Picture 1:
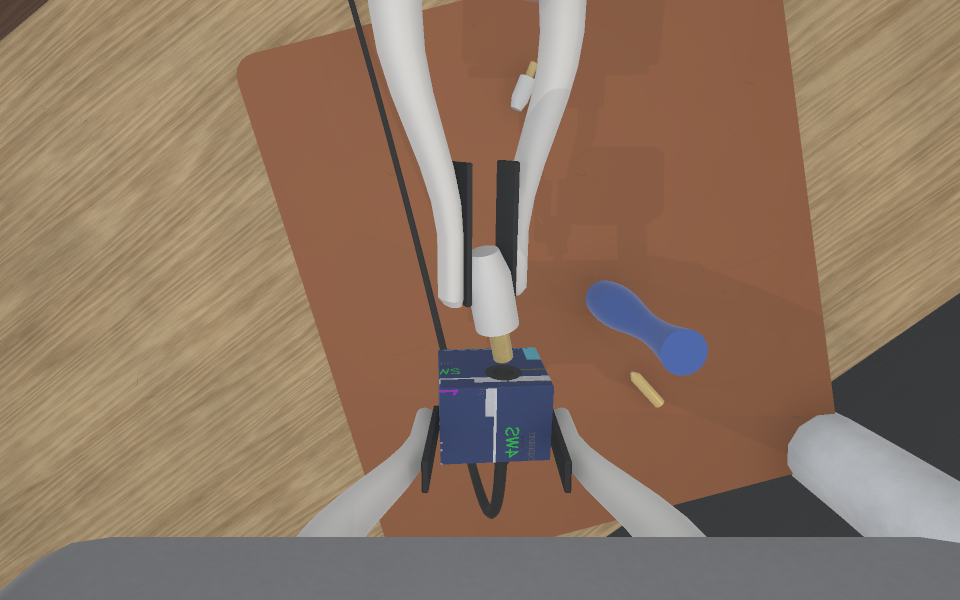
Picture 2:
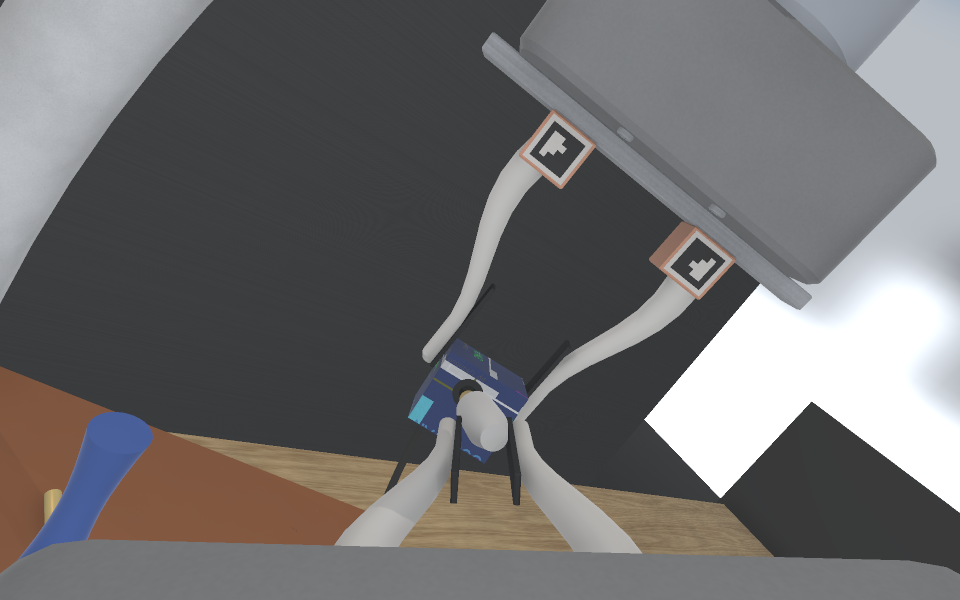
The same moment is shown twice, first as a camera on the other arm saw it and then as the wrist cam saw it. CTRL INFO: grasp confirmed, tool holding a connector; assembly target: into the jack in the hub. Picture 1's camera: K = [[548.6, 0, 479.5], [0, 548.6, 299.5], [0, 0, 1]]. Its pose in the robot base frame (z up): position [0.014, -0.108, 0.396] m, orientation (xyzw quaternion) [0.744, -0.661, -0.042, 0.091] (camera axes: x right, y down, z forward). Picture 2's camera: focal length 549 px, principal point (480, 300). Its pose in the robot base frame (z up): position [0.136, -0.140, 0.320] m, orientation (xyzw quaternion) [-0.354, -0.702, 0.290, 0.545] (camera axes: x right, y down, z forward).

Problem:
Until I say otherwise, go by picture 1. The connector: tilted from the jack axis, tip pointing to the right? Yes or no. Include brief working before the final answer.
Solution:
Tip at (503, 359)
30 mm back along its center line: (485, 260)
If it were straight, that would be at (506, 253)
The difference has a component of 20.9 px to the left
At about 3.9 px/mm, that's 20.9 / 3.9 = 5.4 mm
Its tail end leans asin(5.4 / 30) = 10° that way, so its tip points to the right
Answer: yes
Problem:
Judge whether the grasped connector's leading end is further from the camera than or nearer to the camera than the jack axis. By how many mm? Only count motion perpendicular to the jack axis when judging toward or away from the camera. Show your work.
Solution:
Picture 1: tip at (503, 359), jack at (503, 372)
Picture 2: tip at (467, 397), jack at (467, 393)
Let g be the gap along the axis, d the offset away from picture 1's camera, and s the offset to the right in picture 1
s ≈ 0.0 mm
In picture 1 it looks 3.4 mm out along the axis: 0.91 g + 0.42 d = 3.4
In picture 2 it looks -0.1 mm across the axis (right is positive): -0.61 d - 0.79 s = -0.1
Solving: g = 3.7 mm, d = 0.2 mm
Answer: 0.2 mm further
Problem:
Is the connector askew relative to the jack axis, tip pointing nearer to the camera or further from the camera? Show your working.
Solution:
If it were straight, the connector would be seen about 66° from end-on
It's seen about 58° from end-on
Its tail end leans 66 - 58 = 8° nearer to the camera, so its tip points further from the camera
Answer: further
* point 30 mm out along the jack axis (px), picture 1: (506, 267)
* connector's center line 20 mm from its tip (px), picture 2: (482, 420)
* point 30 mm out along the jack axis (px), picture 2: (465, 430)
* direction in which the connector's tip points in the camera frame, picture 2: [-0.24, -0.15, 0.96]
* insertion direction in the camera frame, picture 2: [0.00, -0.16, 0.99]
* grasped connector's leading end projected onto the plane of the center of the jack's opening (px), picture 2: (467, 394)
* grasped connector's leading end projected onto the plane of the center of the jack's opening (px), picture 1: (503, 372)
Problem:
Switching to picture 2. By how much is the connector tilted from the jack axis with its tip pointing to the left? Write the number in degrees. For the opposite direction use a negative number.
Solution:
14
